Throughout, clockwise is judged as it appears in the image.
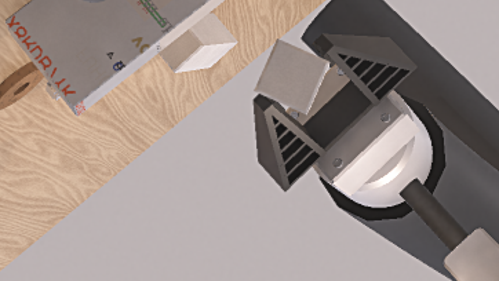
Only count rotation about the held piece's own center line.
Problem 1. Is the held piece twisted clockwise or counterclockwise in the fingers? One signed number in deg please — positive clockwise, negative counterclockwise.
-23
